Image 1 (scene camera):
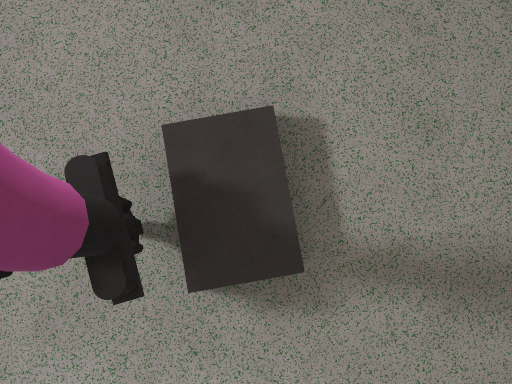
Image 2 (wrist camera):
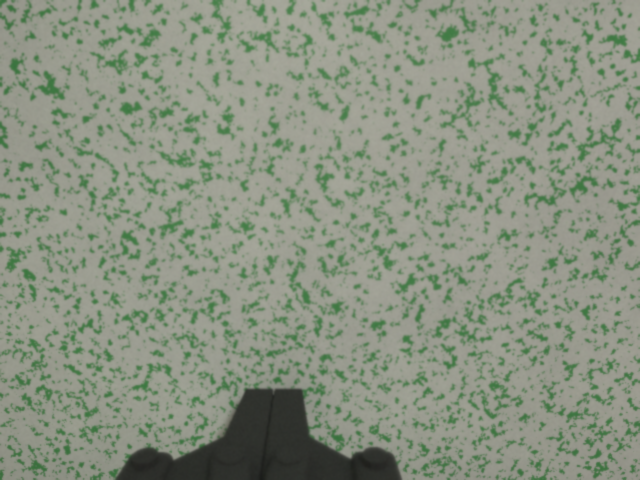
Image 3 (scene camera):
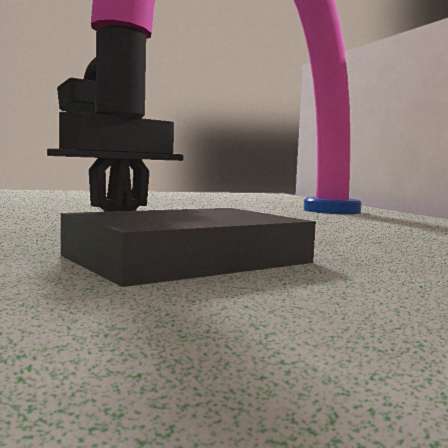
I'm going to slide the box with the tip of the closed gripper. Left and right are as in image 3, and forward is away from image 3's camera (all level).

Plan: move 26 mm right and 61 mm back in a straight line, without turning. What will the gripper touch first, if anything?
The box
